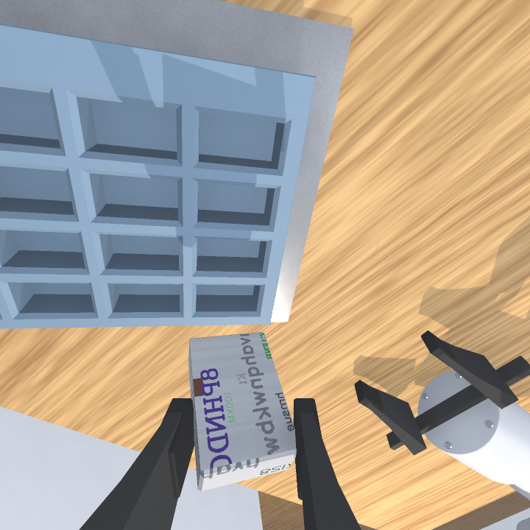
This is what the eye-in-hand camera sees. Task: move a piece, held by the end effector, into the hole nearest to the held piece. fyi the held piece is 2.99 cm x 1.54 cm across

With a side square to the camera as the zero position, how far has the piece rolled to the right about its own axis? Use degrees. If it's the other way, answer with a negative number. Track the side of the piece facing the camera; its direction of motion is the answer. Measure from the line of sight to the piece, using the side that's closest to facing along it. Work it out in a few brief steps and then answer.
Across its tip, its midline runs from [191, 348] to [258, 342]
Square to the camera, that would run from [191, 353] to [258, 337]
So it's rolled about 13° to the right
Answer: +13

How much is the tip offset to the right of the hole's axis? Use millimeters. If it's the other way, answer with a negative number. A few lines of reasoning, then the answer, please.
Tip at [225, 345], hole at [228, 301]
Gap along the axis ≈ 30.9 mm
Pushed straight in, it lands at [222, 299]
Its miss has a component of 5.4 px to the left
Scale that way ≈ 2.01 px/mm
Offset = 5.4 / 2.01 = 2.7 mm
Answer: -2.7

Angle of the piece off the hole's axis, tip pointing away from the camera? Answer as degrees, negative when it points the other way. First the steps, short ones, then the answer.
Tip at [225, 345]
30 mm back along its center line: [239, 418]
If it were straight, that would be at [230, 413]
The difference has a component of 7.3 px further from the camera
At about 1.73 px/mm, that's 7.3 / 1.73 = 4.2 mm
Its back end leans asin(4.2 / 30) = 8° that way, so its tip points nearer to the camera
Answer: -8

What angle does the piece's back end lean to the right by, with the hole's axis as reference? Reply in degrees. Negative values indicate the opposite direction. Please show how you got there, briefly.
Tip at [225, 345]
30 mm back along its center line: [239, 418]
If it were straight, that would be at [230, 413]
The difference has a component of 8.4 px to the right
At about 3.02 px/mm, that's 8.4 / 3.02 = 2.8 mm
Its back end leans asin(2.8 / 30) = 5° that way, so its tip points to the left
Answer: +5

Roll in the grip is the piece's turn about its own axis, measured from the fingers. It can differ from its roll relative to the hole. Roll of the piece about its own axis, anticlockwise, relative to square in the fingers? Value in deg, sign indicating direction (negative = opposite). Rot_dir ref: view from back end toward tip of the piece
-13

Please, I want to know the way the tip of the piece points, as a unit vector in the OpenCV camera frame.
[-0.25, -0.63, 0.74]
